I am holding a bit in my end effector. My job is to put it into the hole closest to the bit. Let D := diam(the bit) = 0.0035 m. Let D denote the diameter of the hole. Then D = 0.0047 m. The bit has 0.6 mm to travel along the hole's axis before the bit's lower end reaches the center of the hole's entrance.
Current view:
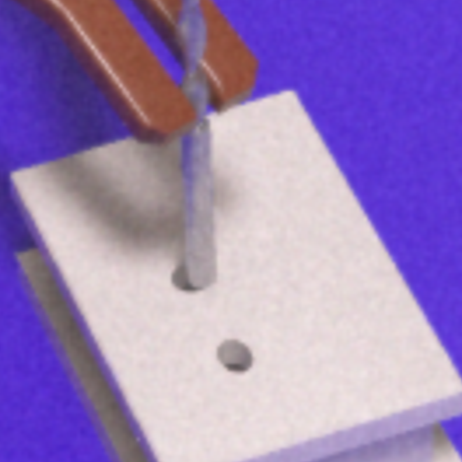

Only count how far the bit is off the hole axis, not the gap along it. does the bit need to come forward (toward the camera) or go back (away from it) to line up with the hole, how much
back, 1.2 mm

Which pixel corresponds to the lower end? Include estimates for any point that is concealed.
[202, 279]

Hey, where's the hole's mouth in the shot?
[191, 275]

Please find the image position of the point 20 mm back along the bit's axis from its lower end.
[196, 153]

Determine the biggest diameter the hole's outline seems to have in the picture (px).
41

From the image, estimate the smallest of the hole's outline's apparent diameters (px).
30

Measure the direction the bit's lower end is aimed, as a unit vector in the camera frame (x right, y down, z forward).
[0.03, 0.75, 0.67]

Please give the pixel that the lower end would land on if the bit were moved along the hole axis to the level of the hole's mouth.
[202, 282]

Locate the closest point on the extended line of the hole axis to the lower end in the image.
[191, 272]
